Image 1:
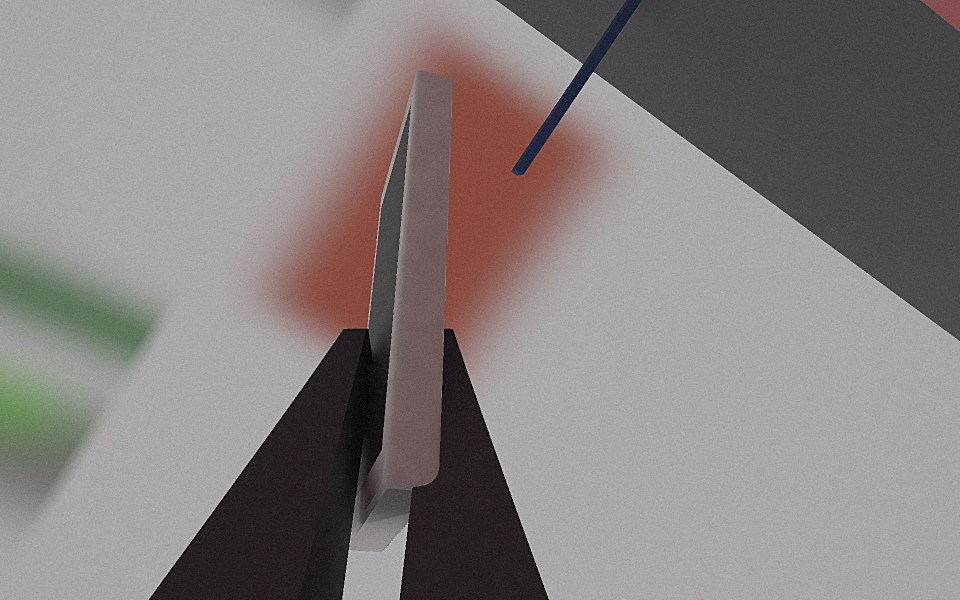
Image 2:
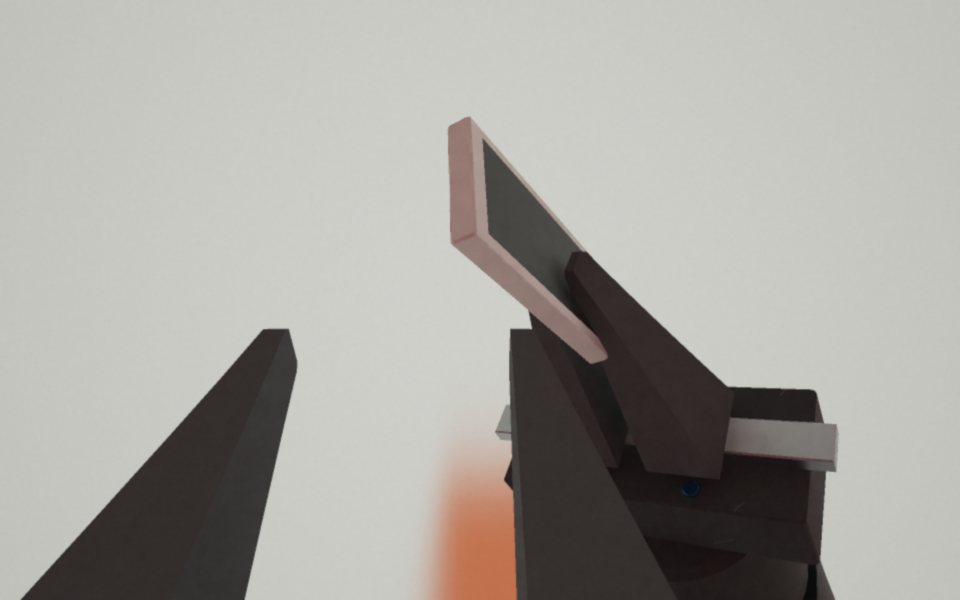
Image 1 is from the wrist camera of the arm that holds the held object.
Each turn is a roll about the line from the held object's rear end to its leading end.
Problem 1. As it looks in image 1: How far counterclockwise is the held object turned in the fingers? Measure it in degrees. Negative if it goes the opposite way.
-18
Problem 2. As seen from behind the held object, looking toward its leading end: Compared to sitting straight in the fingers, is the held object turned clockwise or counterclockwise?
Clockwise
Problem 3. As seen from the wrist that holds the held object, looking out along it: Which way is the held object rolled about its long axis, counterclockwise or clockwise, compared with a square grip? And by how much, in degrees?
Clockwise, 18 degrees
